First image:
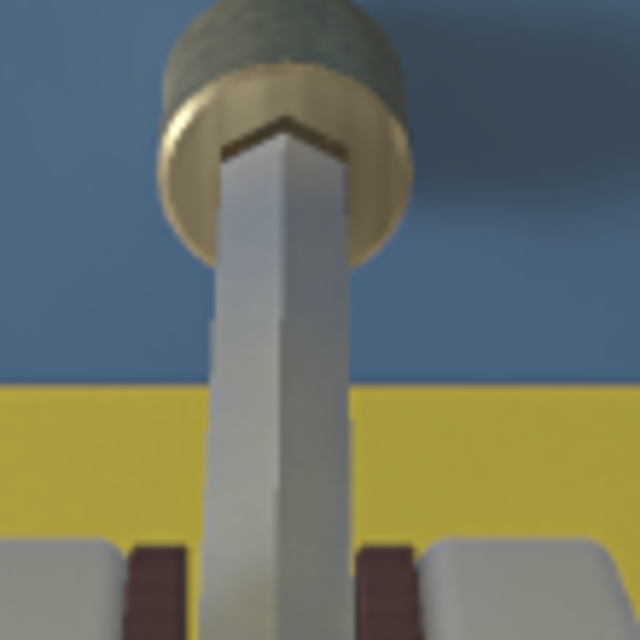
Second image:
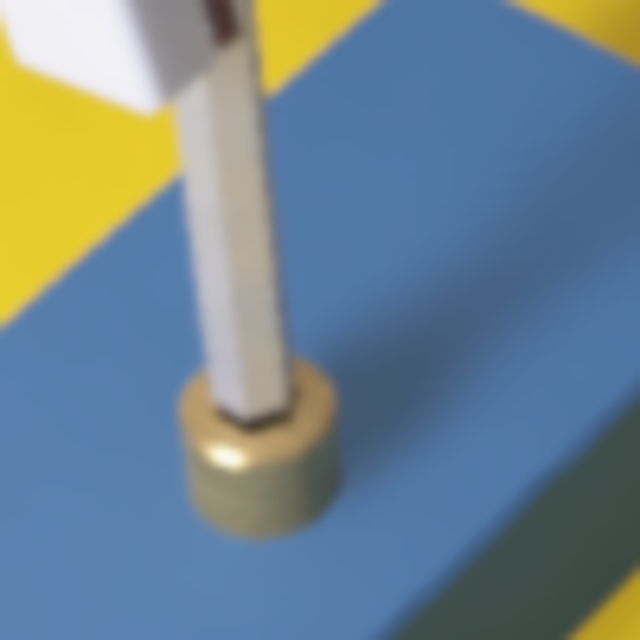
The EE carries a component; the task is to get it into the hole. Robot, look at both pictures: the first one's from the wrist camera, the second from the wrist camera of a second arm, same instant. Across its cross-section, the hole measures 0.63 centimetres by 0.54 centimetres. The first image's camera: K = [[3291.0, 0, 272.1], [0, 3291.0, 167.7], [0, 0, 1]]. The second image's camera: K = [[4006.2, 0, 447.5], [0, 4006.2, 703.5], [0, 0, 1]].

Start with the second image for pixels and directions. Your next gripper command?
It's lined up and straight, so slide it straight in.
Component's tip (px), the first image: x=283, y=191
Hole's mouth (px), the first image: x=285, y=181
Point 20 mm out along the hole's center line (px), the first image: x=287, y=440
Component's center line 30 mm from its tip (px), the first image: x=276, y=616
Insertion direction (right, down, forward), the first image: [0.00, -0.47, 0.88]
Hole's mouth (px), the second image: x=257, y=402
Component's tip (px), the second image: x=253, y=390
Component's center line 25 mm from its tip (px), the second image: x=222, y=120
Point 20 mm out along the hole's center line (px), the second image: x=235, y=190
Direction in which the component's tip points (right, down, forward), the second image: [0.04, 0.61, 0.79]
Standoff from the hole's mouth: 1.2 mm
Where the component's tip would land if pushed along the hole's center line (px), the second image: x=255, y=402
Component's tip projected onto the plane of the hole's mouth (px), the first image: x=283, y=178
